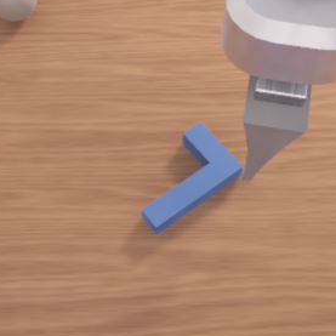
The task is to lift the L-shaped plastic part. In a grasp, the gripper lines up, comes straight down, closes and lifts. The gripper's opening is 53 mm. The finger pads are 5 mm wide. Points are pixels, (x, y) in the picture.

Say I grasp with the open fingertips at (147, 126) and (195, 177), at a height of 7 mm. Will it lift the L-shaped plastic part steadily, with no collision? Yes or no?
No
